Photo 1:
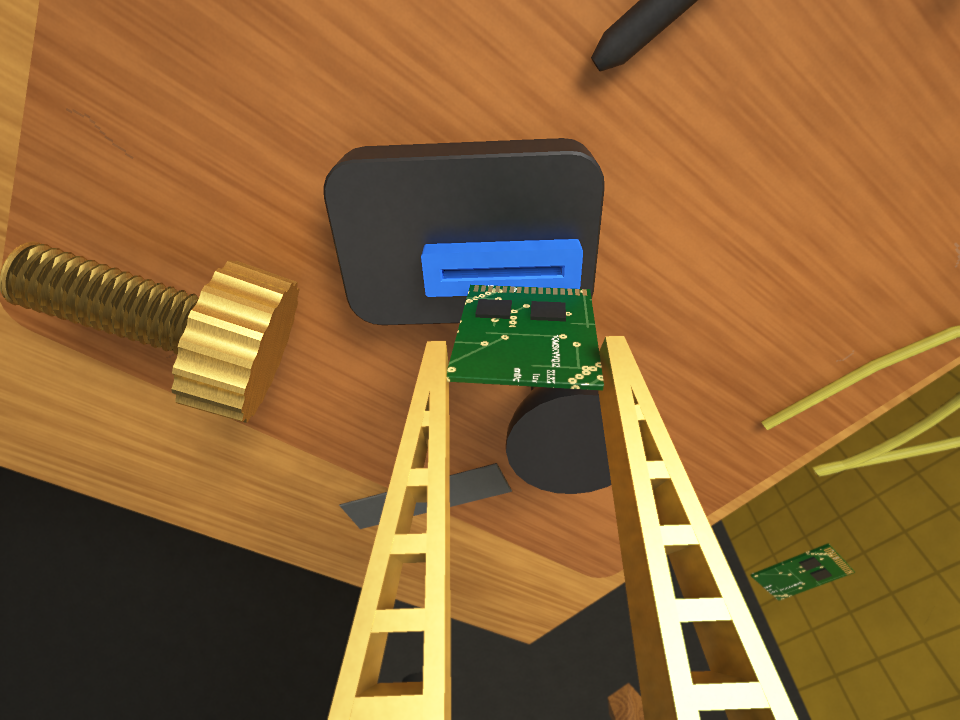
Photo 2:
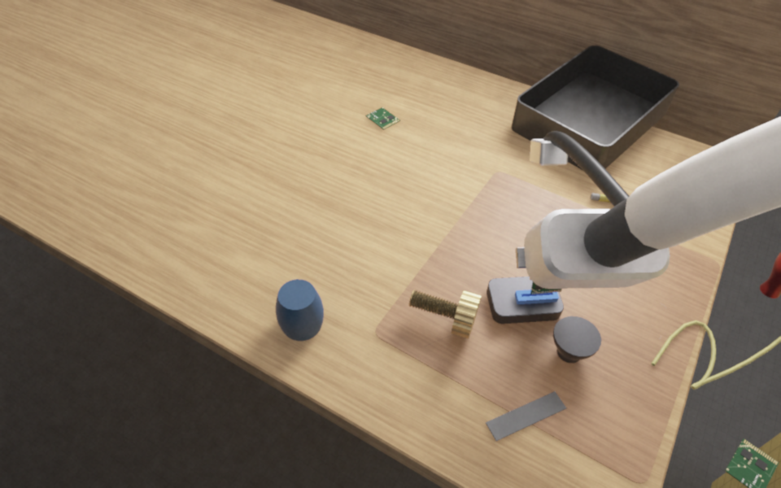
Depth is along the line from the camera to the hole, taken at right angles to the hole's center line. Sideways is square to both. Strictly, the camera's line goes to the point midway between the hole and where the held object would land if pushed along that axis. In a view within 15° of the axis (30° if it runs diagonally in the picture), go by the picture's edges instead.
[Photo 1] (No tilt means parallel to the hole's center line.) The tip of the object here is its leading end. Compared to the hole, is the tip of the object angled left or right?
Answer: Right.
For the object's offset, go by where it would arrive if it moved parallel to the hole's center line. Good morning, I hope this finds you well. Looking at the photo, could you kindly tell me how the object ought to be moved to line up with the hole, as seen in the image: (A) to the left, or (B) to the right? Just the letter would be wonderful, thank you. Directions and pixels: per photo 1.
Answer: A
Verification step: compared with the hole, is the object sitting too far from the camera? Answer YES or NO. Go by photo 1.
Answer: YES
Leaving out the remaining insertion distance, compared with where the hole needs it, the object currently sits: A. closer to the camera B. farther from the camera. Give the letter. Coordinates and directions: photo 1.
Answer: B
